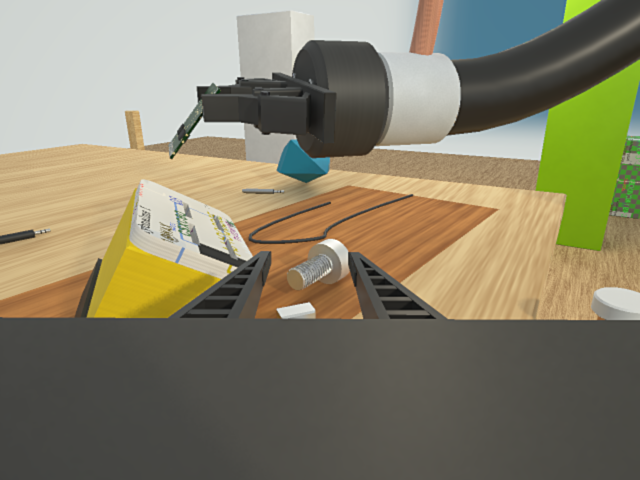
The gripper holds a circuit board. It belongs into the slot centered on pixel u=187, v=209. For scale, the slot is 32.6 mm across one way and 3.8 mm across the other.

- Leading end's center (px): (170, 152)
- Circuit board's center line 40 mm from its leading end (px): (212, 91)
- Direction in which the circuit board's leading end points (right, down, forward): [-0.62, 0.77, 0.15]
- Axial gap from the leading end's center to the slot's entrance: 25.6 mm
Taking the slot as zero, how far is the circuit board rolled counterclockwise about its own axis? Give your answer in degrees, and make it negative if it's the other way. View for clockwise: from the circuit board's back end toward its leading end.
+2
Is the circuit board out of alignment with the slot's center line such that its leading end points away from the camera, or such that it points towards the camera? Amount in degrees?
Away, 4°
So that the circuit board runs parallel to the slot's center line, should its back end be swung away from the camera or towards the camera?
Away
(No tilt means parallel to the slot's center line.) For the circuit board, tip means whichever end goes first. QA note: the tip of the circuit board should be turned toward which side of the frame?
Right
